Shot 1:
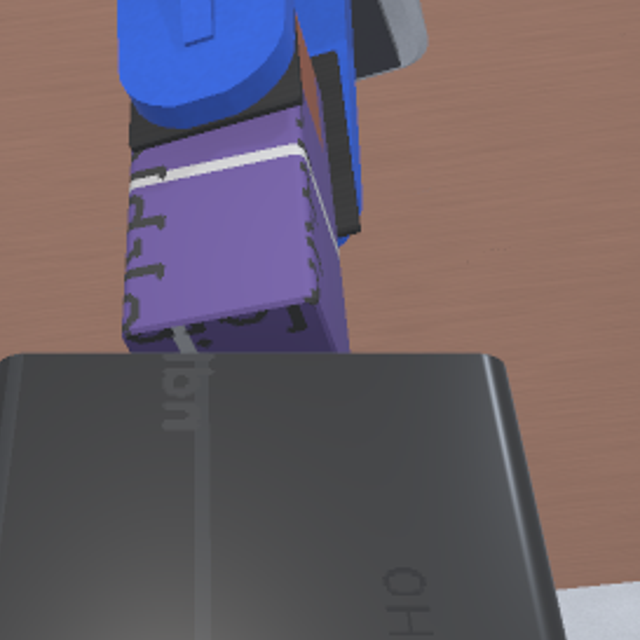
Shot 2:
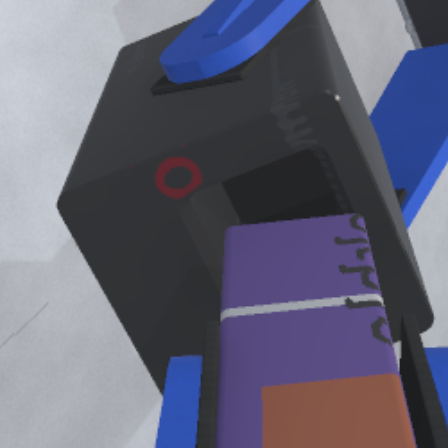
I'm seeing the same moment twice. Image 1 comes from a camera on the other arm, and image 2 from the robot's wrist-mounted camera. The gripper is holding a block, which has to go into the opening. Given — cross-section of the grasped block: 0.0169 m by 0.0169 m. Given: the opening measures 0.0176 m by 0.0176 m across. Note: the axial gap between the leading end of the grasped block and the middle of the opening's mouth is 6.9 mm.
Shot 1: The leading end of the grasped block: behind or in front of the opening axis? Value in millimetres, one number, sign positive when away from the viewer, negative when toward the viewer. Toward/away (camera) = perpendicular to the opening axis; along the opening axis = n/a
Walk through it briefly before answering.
Shot 1: tip at (242, 373), opening at (283, 453)
Shot 2: tip at (299, 278), opening at (276, 232)
Let g be the gap along the axis, d the offset away from shot 1's camera, and s the offset to the right in shot 1
s ≈ -3.1 mm
In shot 1 it looks 6.8 mm out along the axis: 0.86 g - 0.51 d - 0.01 s = 6.8
In shot 2 it looks 2.6 mm across the axis (right is positive): -0.96 d - 0.28 s = 2.6
Solving: g = 6.8 mm, d = -1.8 mm
=> -1.8
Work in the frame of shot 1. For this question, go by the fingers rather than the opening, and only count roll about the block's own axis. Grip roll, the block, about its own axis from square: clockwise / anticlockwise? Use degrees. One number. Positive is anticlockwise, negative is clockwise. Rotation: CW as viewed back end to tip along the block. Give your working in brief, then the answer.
Across its tip, its midline runs from (150, 390) to (338, 356)
Square in the fingers, that would run from (152, 394) to (336, 352)
So it's rolled about 5° anticlockwise
=> 5
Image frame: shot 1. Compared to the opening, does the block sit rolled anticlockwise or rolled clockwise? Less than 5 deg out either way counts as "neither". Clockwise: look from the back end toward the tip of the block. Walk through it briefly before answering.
Across its tip, its midline runs from (150, 390) to (338, 356)
Matched to the opening, that would run from (145, 373) to (340, 373)
So it's rolled about 17° clockwise
=> clockwise
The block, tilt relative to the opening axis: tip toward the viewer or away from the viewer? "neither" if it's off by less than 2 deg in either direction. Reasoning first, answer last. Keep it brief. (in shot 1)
Tip at (242, 373)
30 mm back along its center line: (234, 133)
If it were straight, that would be at (234, 133)
The difference has a component of 0.0 px away from the viewer
At about 6.93 px/mm, that's 0.0 / 6.93 = 0.0 mm
Its back end leans asin(0.0 / 30) = 0° that way
=> neither
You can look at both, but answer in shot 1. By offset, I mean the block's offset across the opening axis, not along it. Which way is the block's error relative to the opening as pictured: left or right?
Left
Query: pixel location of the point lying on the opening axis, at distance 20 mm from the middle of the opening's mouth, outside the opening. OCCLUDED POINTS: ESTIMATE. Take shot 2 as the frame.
(281, 329)
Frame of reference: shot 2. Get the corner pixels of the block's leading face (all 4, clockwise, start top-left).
(223, 225), (362, 211), (372, 329), (239, 343)
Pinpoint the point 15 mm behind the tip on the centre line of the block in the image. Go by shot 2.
(307, 359)
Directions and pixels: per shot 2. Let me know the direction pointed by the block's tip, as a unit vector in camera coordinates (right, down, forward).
[-0.03, -0.30, 0.95]
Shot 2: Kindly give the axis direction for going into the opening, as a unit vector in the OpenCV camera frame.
[-0.03, -0.30, 0.95]
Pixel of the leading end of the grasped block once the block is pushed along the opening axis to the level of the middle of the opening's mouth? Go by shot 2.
(297, 248)
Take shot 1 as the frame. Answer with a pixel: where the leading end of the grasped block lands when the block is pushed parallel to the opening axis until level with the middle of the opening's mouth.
(245, 443)
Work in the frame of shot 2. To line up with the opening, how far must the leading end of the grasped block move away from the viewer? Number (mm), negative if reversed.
-2.6
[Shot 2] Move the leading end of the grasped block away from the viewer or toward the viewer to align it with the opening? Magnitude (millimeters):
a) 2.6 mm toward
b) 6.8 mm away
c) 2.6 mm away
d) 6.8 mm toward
a
